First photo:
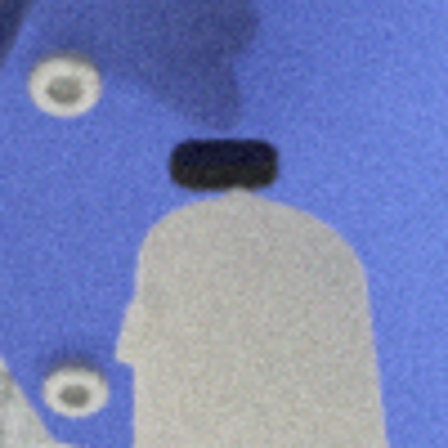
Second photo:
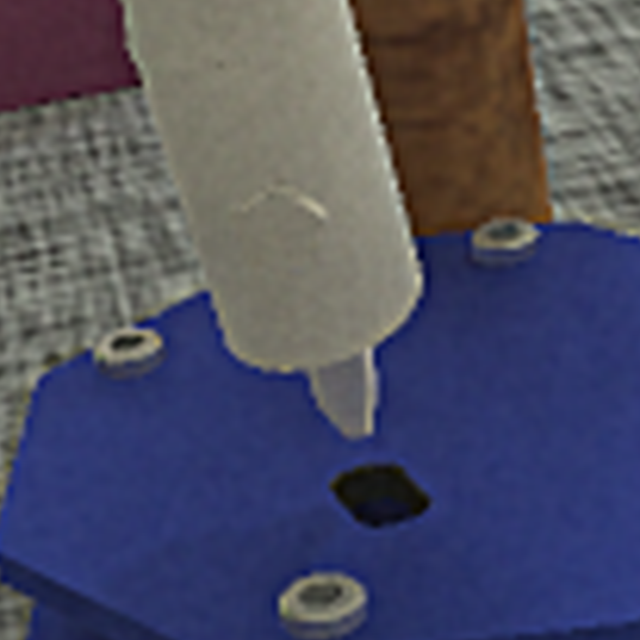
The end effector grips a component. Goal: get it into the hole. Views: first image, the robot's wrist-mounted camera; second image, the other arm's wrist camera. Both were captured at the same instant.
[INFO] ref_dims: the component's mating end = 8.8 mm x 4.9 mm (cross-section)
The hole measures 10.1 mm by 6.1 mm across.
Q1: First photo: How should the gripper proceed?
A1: Swing the component's rear end 8° to the far side, pivoting on its tip. Twist it 22° counterclockwise, as seen from its rear end. Move the component 2.1 mm left. Then slide it straight in.
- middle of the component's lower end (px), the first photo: (248, 204)
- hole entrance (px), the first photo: (224, 165)
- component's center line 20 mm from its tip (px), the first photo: (255, 333)
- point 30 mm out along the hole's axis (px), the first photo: (233, 393)
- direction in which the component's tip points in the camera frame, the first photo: [0.00, -0.48, 0.88]
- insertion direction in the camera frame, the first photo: [-0.01, -0.59, 0.81]
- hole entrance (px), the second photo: (379, 493)
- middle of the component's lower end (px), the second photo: (359, 422)
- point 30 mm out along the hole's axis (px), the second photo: (330, 164)
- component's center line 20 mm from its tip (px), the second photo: (296, 214)
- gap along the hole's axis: 5.9 mm
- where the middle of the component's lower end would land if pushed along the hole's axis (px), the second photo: (368, 483)
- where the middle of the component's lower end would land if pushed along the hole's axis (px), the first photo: (246, 164)
